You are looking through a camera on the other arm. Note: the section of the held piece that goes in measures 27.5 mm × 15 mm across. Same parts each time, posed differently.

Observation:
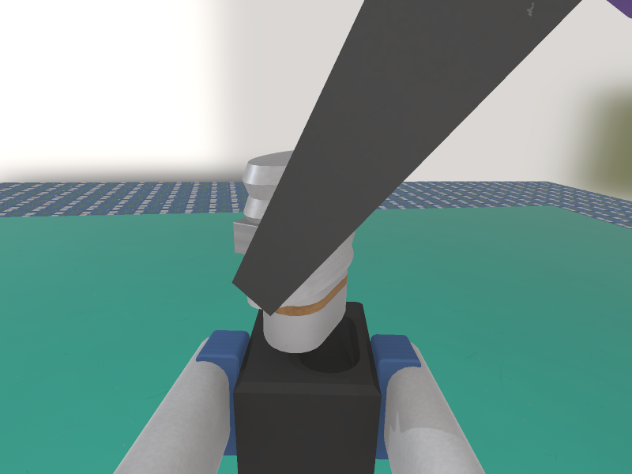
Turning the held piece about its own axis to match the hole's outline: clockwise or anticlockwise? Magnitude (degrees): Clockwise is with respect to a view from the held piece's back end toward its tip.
25.0° anticlockwise
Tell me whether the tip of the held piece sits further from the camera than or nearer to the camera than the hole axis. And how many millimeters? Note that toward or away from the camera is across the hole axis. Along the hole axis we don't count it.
1 mm nearer
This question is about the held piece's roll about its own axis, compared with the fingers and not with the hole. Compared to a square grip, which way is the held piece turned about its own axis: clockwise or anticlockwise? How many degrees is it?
7.1° clockwise
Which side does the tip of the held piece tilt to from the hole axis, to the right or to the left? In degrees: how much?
0.0°
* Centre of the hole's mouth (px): [328, 338]
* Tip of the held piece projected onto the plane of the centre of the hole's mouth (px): [306, 340]
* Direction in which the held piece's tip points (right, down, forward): [-0.02, 0.94, 0.33]

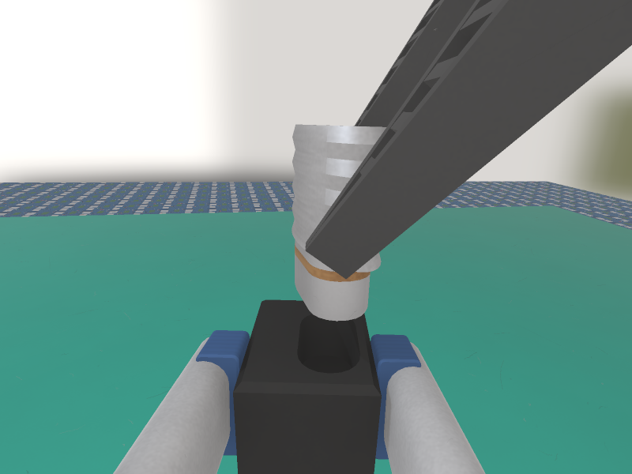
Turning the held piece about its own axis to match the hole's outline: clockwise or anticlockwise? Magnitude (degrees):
17.4° clockwise
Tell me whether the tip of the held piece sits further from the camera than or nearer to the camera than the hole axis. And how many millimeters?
2 mm further
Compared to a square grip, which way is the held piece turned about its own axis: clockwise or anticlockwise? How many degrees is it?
17.4° anticlockwise
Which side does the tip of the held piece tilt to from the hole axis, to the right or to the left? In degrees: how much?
0.1° left
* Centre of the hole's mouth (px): [328, 338]
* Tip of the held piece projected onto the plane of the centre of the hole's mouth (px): [327, 333]
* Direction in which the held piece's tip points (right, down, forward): [-0.03, 0.96, 0.29]

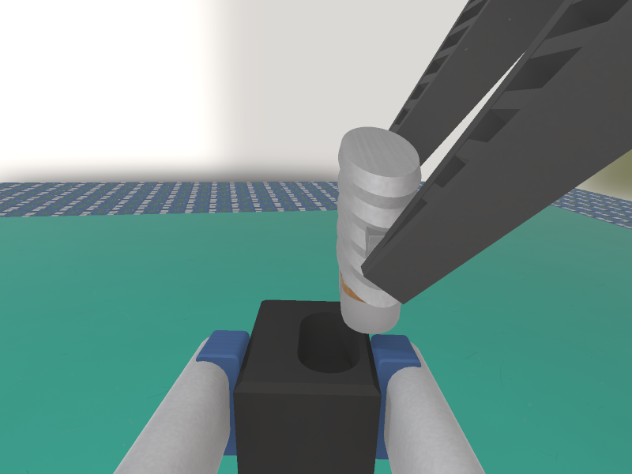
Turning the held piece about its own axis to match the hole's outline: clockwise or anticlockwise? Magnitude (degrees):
0.9° clockwise
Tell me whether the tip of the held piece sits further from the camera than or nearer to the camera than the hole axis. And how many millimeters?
8 mm further
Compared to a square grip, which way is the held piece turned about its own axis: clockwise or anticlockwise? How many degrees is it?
0.2° clockwise
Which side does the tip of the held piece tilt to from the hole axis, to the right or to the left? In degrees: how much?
0.8° right
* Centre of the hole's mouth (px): [328, 338]
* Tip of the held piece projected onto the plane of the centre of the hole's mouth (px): [365, 325]
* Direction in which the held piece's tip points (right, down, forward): [0.01, 0.87, 0.48]

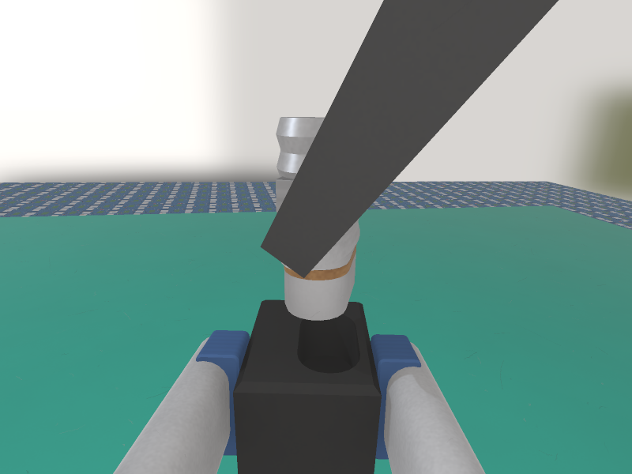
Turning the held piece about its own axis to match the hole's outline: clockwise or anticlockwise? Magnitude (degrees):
11.8° anticlockwise
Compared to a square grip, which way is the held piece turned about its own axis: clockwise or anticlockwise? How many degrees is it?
0.0°
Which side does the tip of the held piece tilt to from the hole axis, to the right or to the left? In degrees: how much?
0.7° right
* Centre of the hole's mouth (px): [328, 338]
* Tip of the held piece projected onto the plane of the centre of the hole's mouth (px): [320, 338]
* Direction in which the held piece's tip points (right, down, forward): [-0.01, 0.95, 0.32]

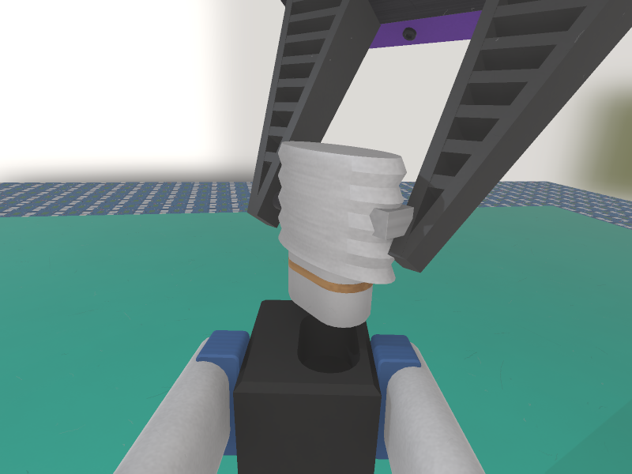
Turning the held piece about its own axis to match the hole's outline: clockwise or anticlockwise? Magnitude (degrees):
37.7° clockwise
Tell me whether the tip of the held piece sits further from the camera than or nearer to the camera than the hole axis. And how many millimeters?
8 mm further
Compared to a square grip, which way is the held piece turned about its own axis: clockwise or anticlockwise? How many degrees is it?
11.4° clockwise
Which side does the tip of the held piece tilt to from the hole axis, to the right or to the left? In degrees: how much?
0.4° left
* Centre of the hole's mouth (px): [328, 338]
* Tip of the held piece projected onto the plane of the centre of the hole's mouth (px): [326, 322]
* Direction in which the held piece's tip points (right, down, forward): [-0.03, 0.94, 0.33]
